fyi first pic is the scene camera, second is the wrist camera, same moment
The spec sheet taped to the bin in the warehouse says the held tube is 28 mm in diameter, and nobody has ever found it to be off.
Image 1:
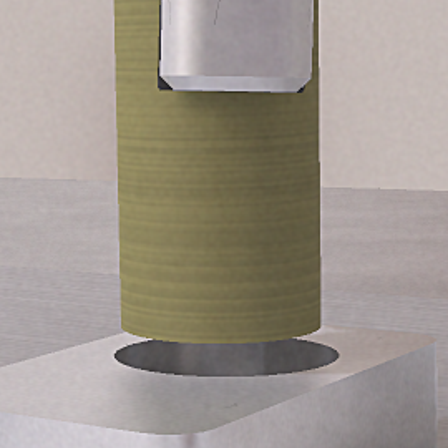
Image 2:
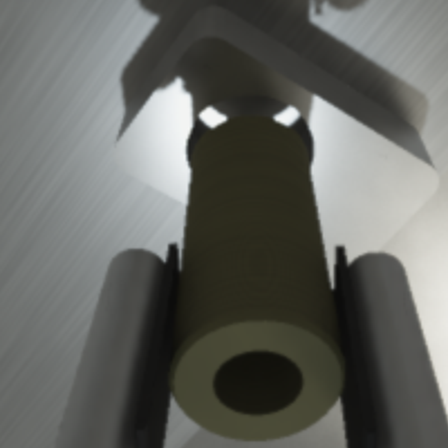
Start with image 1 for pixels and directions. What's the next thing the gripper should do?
It's lined up and straight, so slide it straight in.
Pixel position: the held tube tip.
[220, 324]
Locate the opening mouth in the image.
[225, 354]
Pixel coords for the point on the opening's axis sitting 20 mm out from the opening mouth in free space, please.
[223, 213]
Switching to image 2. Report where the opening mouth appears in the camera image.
[250, 151]
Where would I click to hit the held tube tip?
[250, 165]
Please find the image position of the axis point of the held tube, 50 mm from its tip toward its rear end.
[258, 382]
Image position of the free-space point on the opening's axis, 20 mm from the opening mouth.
[252, 214]
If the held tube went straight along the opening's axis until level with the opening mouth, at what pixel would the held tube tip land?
[249, 153]
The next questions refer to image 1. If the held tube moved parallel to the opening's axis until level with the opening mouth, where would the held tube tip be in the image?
[220, 354]
